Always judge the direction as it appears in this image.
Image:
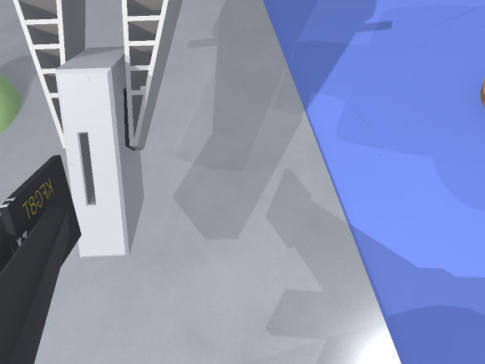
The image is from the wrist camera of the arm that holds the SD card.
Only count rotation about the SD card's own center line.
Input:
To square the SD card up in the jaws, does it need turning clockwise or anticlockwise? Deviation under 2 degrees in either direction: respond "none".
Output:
Clockwise
